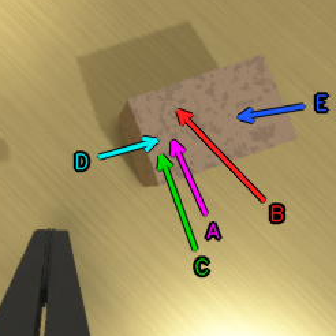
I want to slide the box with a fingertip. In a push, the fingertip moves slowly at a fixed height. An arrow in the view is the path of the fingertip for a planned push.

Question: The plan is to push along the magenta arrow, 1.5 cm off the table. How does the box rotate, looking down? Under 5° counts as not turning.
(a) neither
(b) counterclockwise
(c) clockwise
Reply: c
